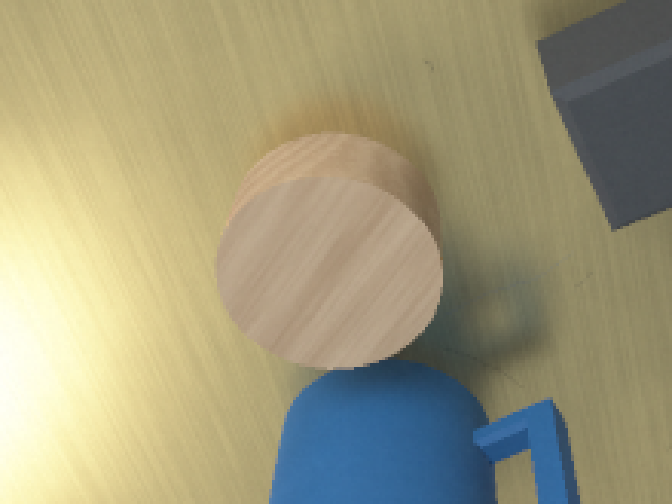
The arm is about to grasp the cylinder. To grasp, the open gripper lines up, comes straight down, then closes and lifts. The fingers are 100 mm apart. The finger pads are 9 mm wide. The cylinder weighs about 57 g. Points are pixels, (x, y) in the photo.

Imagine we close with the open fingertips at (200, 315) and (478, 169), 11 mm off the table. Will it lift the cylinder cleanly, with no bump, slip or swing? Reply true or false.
true
